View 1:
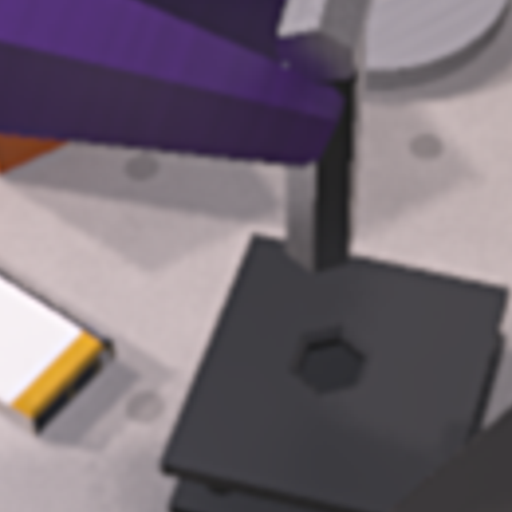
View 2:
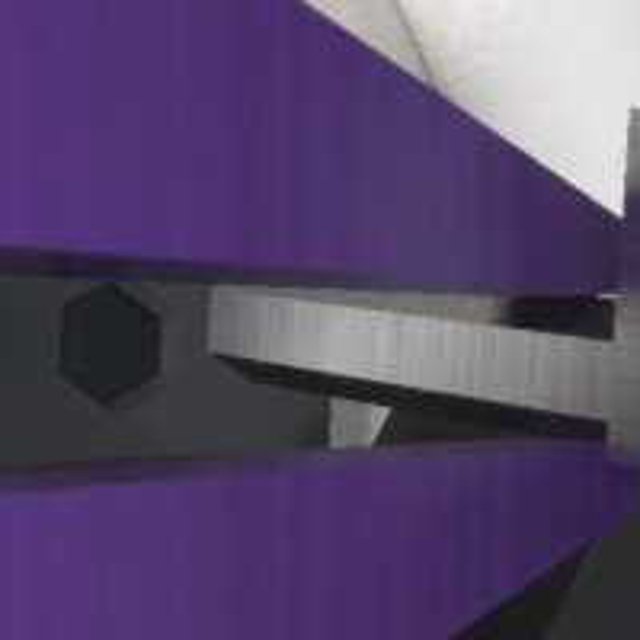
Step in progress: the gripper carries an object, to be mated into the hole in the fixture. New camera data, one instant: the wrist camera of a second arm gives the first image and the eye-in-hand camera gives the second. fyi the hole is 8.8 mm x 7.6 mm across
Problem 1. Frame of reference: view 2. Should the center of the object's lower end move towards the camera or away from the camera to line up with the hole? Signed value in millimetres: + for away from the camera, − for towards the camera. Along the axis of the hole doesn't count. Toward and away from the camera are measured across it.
+0.8

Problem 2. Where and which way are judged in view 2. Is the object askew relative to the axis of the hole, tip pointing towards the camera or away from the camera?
Towards

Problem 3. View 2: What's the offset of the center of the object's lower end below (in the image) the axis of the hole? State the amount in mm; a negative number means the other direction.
-1.0

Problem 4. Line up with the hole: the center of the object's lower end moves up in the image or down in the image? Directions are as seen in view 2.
Down

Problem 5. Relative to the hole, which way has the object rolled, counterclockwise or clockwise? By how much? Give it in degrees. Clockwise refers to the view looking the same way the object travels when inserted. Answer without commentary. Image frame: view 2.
3.9° counterclockwise

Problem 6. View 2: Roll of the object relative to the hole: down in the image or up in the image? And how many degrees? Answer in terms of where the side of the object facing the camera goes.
3.9° down

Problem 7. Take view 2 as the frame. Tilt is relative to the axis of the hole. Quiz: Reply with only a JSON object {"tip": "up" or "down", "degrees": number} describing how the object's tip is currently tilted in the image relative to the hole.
{"tip": "up", "degrees": 7.2}

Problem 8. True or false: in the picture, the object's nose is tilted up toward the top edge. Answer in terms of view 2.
True
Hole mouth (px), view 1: (331, 359)
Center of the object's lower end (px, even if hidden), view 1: (320, 244)
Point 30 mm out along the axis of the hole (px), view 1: (323, 205)
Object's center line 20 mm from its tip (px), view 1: (323, 148)
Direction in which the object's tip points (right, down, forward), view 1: [-0.05, 0.51, 0.86]
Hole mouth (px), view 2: (120, 343)
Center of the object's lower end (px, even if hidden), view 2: (251, 320)
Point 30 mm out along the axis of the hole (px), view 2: (327, 330)
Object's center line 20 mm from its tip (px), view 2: (434, 347)
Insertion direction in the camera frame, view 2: [-0.67, 0.04, 0.74]
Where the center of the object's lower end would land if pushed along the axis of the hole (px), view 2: (110, 330)
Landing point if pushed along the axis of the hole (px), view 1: (326, 352)

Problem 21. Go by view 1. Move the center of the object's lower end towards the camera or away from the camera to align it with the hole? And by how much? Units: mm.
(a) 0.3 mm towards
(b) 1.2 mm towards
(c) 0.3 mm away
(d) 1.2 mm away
b

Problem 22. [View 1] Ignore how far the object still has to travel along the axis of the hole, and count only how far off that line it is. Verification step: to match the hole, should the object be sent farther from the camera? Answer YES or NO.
NO
